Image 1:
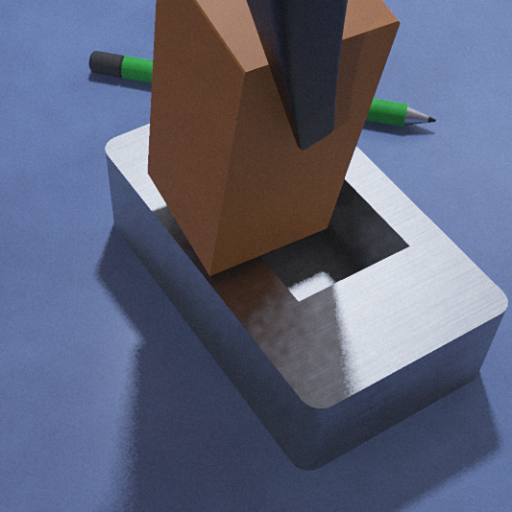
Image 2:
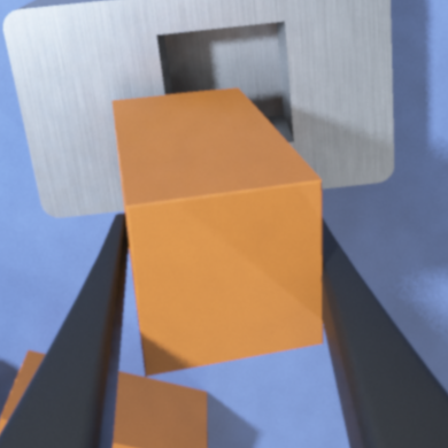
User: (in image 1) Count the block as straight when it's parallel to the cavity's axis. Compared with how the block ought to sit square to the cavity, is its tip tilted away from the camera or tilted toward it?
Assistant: Away from the camera
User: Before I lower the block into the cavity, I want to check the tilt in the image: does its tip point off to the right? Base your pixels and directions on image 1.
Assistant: No
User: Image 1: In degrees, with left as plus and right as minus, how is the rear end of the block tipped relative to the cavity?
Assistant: -6°
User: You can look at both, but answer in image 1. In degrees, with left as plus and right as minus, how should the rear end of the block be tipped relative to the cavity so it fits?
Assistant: +6°
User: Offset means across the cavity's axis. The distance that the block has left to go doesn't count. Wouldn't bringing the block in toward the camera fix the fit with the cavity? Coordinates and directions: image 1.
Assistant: Yes
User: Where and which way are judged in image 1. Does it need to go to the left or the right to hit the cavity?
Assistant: right
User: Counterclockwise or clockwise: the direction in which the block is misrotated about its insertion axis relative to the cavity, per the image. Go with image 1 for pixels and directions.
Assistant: clockwise
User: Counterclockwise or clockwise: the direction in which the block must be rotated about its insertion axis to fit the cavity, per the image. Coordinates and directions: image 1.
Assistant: counterclockwise
